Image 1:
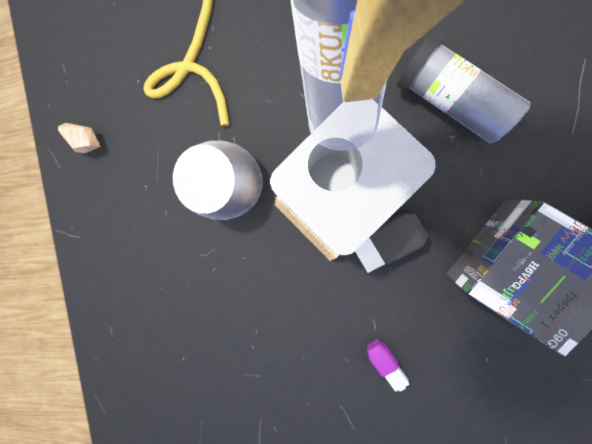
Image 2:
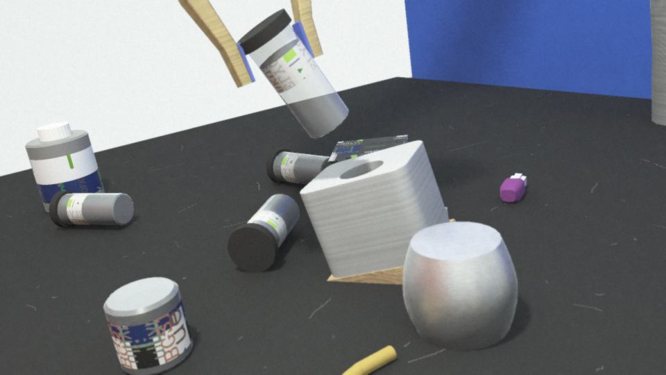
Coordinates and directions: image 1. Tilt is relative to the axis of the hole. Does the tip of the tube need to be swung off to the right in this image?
No.
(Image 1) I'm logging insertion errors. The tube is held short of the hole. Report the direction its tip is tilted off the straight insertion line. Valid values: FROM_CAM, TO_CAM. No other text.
TO_CAM
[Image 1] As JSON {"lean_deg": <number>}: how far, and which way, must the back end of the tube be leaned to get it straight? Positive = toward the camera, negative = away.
{"lean_deg": 16}
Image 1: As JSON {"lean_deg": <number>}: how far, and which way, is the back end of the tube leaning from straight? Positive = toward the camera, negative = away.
{"lean_deg": -16}
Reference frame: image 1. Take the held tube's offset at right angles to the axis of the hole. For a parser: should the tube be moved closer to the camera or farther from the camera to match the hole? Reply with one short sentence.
It should be moved closer to the camera.
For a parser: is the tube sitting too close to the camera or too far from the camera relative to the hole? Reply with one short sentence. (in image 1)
It is too far from the camera.
